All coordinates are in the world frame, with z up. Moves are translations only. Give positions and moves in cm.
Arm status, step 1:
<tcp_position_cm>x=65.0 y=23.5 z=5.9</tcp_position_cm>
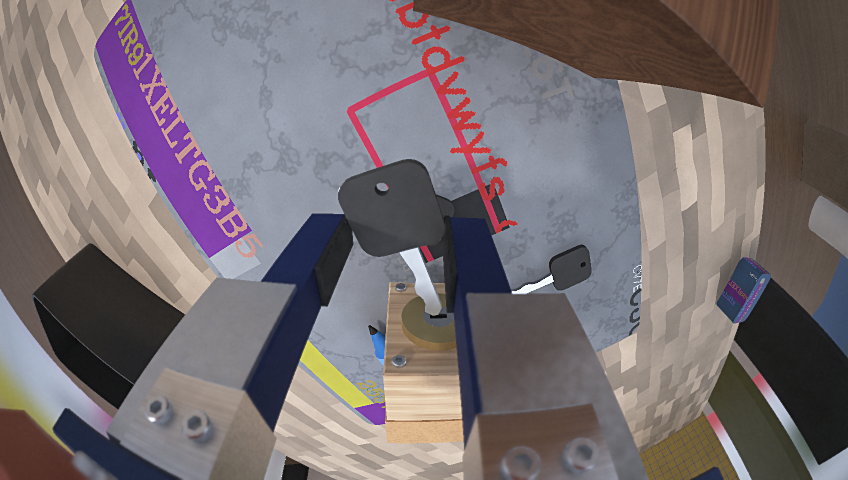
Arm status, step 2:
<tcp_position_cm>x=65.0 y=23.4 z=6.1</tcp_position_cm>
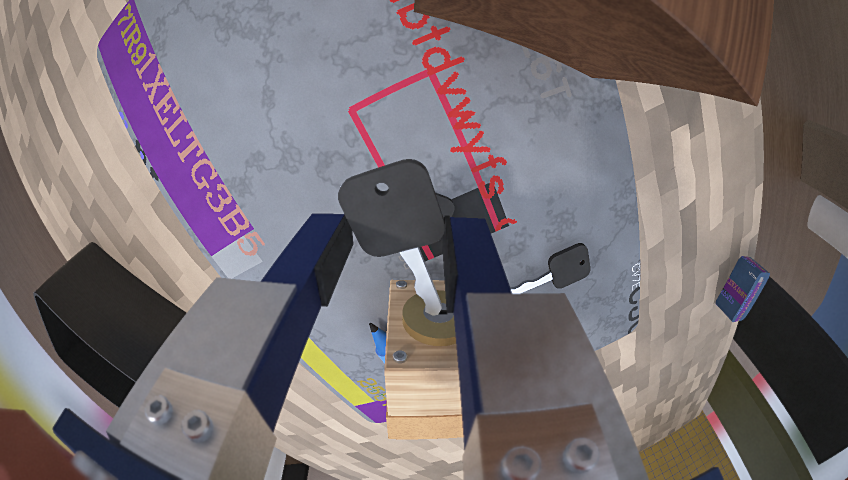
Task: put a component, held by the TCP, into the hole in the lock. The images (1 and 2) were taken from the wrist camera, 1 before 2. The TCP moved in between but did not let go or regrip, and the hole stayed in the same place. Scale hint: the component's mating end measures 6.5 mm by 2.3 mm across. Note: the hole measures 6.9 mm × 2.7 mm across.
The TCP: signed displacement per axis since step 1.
x=0.0 y=-0.1 z=0.2
